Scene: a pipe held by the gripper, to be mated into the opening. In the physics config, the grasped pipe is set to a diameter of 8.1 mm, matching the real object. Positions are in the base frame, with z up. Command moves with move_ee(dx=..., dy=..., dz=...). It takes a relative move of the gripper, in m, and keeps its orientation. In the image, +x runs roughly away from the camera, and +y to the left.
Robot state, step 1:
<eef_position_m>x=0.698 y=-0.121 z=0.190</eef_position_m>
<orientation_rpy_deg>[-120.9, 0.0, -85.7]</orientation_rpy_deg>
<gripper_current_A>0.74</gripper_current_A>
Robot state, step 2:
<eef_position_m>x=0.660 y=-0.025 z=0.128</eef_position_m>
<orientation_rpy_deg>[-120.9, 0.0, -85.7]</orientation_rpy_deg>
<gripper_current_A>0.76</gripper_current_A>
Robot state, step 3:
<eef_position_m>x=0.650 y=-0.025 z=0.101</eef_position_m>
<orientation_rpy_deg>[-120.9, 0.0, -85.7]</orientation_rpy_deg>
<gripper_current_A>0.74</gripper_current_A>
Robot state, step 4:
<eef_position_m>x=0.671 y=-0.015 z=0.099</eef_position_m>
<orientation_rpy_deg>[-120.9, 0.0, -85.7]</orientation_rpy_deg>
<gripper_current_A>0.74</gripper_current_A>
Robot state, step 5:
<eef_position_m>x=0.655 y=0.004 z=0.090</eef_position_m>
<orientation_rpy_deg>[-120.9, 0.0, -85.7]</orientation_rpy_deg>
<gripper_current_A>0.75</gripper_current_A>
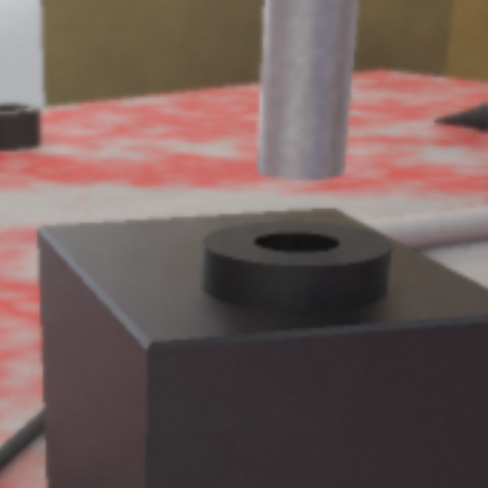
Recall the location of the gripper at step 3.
x=0.650 y=-0.025 z=0.101

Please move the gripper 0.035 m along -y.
move_ee(dx=0.000, dy=-0.035, dz=0.000)

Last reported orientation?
[-120.9, 0.0, -85.7]

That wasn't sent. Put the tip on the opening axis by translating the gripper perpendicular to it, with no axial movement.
move_ee(dx=0.001, dy=0.000, dz=0.000)
